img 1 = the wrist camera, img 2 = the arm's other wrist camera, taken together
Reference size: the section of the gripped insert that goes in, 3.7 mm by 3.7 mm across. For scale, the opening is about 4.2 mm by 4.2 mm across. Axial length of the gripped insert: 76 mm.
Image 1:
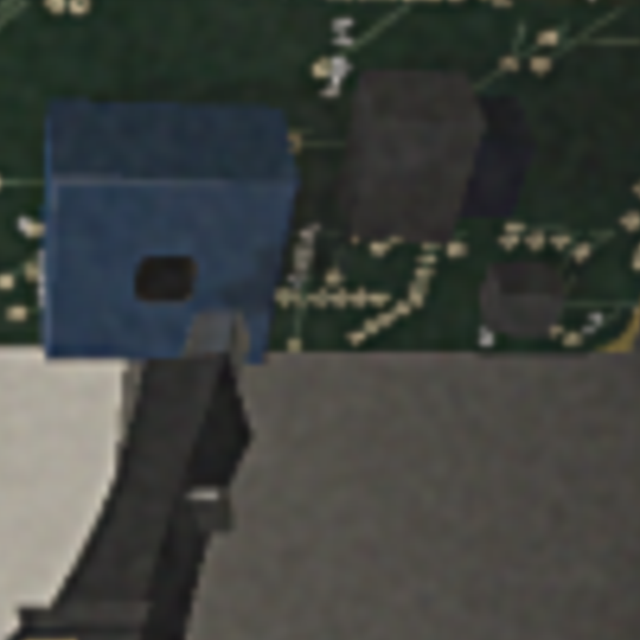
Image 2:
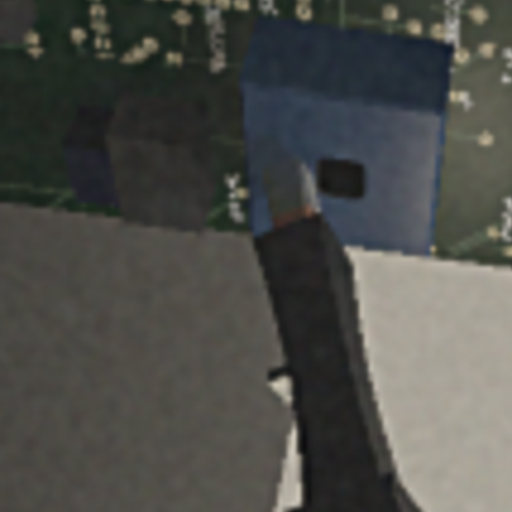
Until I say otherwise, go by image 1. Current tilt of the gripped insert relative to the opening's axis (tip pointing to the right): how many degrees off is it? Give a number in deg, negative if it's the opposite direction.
17

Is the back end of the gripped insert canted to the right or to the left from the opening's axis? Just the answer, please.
Left

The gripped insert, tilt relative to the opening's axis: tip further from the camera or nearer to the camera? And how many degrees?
8° further

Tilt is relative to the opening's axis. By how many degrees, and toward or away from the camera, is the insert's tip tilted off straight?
8 degrees, away from the camera.

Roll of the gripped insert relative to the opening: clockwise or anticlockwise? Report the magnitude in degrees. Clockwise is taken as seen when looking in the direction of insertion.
Hard to tell from this view: somewhere between 2° clockwise and 31° anticlockwise. I'd look again from closer, or from another side.

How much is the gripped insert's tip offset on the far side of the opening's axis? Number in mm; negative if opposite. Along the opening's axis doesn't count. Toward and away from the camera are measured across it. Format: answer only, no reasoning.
3

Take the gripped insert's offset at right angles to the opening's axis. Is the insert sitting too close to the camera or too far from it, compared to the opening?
Too far
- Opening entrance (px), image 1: (166, 279)
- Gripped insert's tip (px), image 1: (223, 329)
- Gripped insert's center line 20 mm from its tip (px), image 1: (161, 509)
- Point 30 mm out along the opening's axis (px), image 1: (207, 602)
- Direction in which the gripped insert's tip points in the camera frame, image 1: [0.21, -0.66, 0.72]
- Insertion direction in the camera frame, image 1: [-0.10, -0.75, 0.65]
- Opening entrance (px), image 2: (340, 179)
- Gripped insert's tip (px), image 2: (287, 175)
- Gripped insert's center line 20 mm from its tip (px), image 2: (328, 365)
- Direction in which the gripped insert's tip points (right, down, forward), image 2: [-0.23, -0.85, 0.47]
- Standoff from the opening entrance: 3 mm
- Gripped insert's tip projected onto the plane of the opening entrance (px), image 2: (292, 153)
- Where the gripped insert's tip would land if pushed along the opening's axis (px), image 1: (219, 304)
